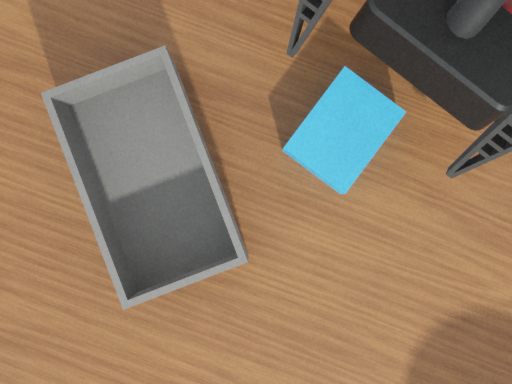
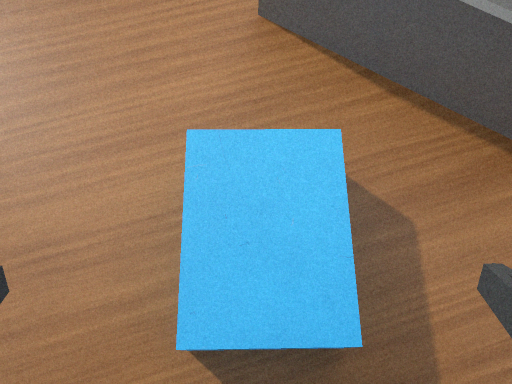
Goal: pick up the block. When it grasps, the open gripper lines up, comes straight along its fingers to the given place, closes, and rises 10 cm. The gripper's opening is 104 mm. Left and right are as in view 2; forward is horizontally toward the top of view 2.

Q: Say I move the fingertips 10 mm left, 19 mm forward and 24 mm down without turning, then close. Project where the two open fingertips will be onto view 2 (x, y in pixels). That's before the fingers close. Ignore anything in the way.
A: [28, 224] and [390, 223]

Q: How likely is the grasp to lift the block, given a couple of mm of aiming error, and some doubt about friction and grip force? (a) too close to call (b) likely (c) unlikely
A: b
